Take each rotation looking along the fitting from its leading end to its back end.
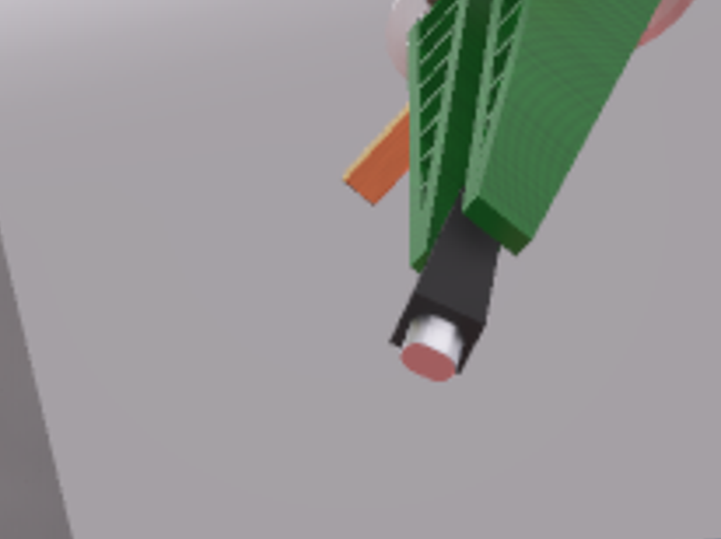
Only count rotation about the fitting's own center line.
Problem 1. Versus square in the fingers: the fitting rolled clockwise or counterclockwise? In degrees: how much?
16° counterclockwise
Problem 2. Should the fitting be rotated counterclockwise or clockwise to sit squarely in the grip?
Clockwise
